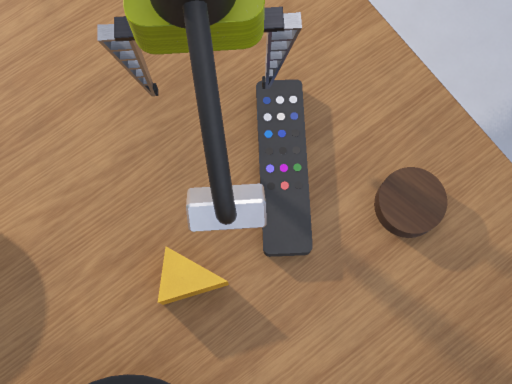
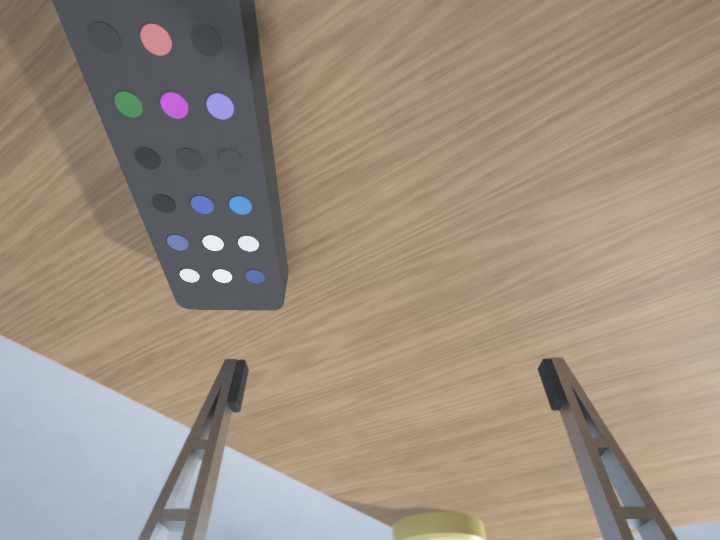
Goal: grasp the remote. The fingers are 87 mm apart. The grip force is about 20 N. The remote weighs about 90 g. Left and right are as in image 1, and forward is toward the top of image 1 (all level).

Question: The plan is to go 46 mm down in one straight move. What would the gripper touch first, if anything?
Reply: The remote
